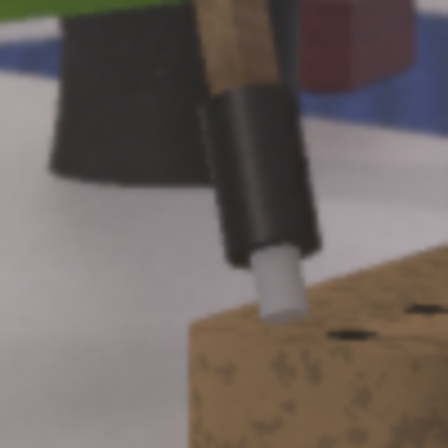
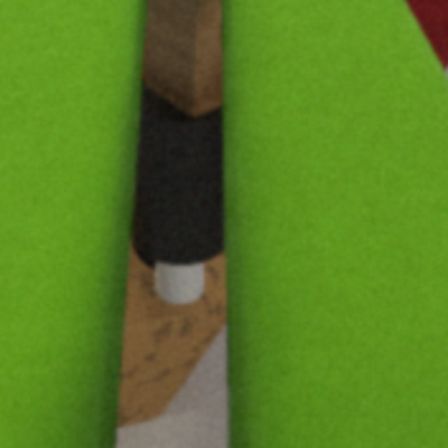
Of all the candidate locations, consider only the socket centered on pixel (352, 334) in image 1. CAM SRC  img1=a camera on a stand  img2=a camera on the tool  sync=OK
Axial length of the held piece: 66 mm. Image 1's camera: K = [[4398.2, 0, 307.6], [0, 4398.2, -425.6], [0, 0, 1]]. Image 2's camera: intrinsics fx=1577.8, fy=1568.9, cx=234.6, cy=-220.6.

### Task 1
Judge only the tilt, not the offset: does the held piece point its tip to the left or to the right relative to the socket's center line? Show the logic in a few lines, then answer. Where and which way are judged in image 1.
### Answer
Tip at (285, 316)
30 mm back along its center line: (235, 30)
If it were straight, that would be at (287, 9)
The difference has a component of 53.7 px to the left
At about 10.11 px/mm, that's 53.7 / 10.11 = 5.3 mm
Its back end leans asin(5.3 / 30) = 10° that way, so its tip points to the right
Final answer: Right

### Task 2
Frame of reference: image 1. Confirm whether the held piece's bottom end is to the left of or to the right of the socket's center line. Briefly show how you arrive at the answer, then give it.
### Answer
Tip at (285, 316), socket at (352, 334)
Gap along the axis ≈ 2.5 mm
Pushed straight in, it lands at (285, 342)
Its miss has a component of 66.9 px to the left
Scale that way ≈ 10.2 px/mm
Offset = 66.9 / 10.2 = 6.6 mm
Final answer: Left

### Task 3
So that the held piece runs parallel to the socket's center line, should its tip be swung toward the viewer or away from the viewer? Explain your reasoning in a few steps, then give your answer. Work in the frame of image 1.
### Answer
If it were straight, the held piece would be seen about 80° from end-on
It's seen about 106° from end-on
Its back end leans 106 - 80 = 26° away from the viewer, so its tip points toward the viewer
Final answer: Away

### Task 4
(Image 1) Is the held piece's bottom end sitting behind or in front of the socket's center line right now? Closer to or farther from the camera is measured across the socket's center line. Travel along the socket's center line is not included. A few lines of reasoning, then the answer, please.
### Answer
Image 1: tip at (285, 316), socket at (352, 334)
Image 2: tip at (179, 289), socket at (155, 254)
Let g be the gap along the axis, d the offset away from image 1's camera, and s the offset to the right in image 1
s ≈ -6.6 mm
In image 1 it looks 1.7 mm out along the axis: 0.98 g + 0.19 d = 1.7
In image 2 it looks 3.9 mm across the axis (right is positive): -1.0 d + 0.05 s = 3.9
Solving: g = 2.6 mm, d = -4.2 mm
Final answer: In front
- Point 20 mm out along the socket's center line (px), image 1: (353, 132)
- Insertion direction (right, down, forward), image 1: [-0.01, 1.00, 0.02]
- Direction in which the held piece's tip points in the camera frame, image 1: [0.17, 0.89, -0.43]
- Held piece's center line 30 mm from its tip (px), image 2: (187, 23)
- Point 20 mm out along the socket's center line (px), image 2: (252, 110)
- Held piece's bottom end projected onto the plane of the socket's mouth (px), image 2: (166, 307)
